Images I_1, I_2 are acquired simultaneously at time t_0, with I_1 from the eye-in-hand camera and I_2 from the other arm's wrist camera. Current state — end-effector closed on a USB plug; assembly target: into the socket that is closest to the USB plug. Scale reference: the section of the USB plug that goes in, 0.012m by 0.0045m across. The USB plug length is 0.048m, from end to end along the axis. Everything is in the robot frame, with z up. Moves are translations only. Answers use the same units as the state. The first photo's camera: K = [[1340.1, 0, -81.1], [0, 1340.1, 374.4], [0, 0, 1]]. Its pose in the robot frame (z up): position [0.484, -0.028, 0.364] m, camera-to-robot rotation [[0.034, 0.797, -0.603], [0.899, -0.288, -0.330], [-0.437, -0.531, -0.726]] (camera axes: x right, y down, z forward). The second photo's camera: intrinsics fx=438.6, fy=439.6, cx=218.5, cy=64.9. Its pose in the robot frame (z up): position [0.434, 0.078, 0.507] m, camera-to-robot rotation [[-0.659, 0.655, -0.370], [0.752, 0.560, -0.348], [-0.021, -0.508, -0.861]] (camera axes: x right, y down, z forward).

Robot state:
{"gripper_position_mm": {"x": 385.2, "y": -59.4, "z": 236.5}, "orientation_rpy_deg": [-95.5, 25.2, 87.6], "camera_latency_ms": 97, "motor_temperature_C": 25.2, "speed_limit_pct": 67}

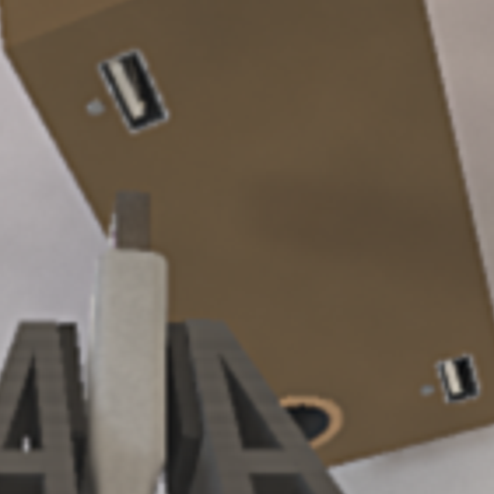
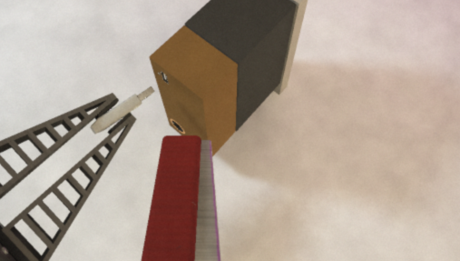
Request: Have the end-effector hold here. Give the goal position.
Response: {"x": 385.2, "y": -59.4, "z": 236.5}
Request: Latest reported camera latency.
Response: 97 ms
